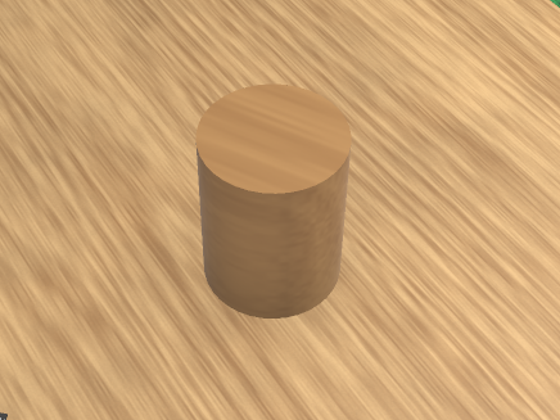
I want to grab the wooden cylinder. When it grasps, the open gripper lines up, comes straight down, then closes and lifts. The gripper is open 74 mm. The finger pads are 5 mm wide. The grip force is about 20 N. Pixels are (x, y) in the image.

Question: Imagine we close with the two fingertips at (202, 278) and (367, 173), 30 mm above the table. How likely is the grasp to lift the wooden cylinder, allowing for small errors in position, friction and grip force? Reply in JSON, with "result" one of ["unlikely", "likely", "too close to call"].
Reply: {"result": "likely"}
